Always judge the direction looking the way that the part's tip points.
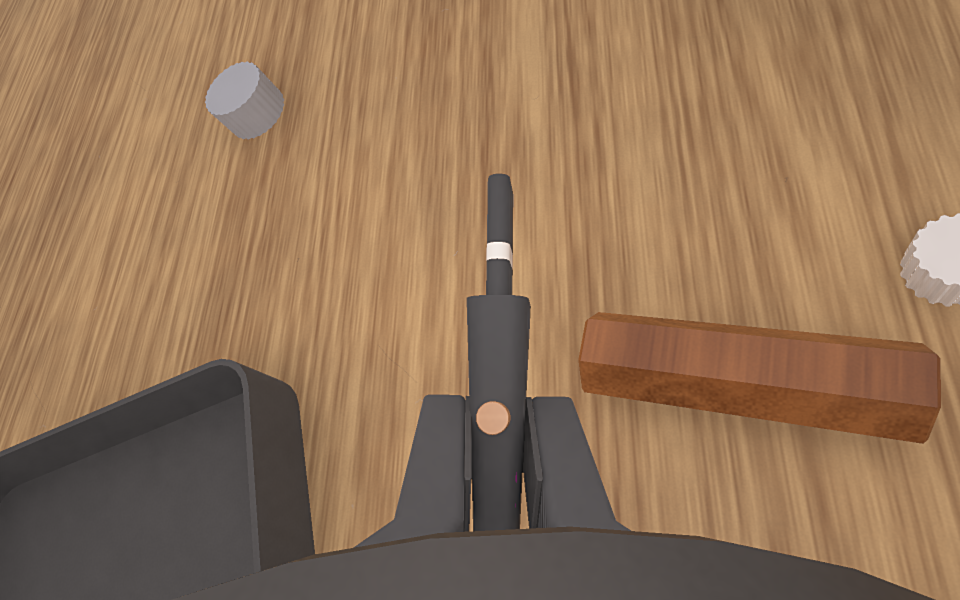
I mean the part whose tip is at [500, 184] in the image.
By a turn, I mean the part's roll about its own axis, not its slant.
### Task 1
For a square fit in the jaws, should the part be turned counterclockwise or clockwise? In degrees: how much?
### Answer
9° clockwise

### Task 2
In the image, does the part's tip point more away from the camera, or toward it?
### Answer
away
